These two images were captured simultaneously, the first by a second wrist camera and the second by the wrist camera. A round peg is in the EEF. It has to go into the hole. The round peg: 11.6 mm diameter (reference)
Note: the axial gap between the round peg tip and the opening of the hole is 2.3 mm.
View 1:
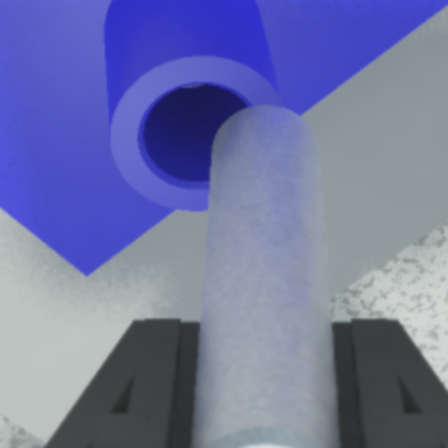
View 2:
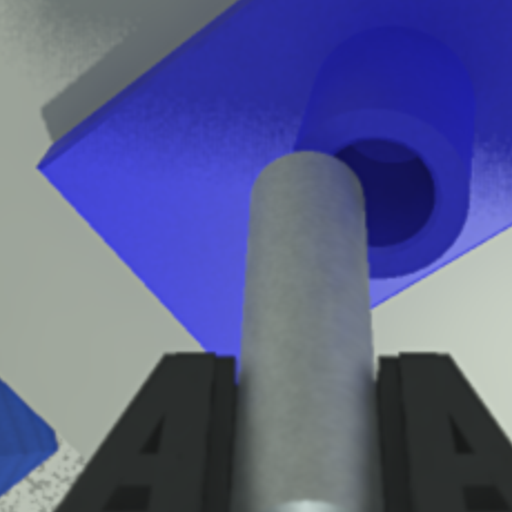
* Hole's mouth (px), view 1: [200, 137]
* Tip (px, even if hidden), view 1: [265, 149]
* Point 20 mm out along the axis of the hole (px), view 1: [218, 249]
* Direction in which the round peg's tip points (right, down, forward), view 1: [0.00, -0.65, 0.76]
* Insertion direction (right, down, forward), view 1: [-0.13, -0.69, 0.71]
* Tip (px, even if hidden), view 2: [306, 197]
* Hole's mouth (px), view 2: [375, 197]
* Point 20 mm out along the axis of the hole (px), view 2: [357, 297]
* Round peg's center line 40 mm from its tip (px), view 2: [306, 460]
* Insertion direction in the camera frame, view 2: [0.13, -0.60, 0.79]
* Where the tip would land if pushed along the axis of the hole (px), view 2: [309, 187]
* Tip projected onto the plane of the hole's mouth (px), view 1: [263, 138]

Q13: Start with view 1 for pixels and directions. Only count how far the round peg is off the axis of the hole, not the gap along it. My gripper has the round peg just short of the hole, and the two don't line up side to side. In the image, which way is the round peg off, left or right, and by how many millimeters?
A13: Right, 6.7 mm

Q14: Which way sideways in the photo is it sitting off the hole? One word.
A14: right

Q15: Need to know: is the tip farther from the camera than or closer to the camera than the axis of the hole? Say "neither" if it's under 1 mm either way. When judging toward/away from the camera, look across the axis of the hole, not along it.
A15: Farther

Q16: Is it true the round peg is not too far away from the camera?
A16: No

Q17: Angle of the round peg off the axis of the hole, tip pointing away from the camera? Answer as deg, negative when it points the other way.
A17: 5
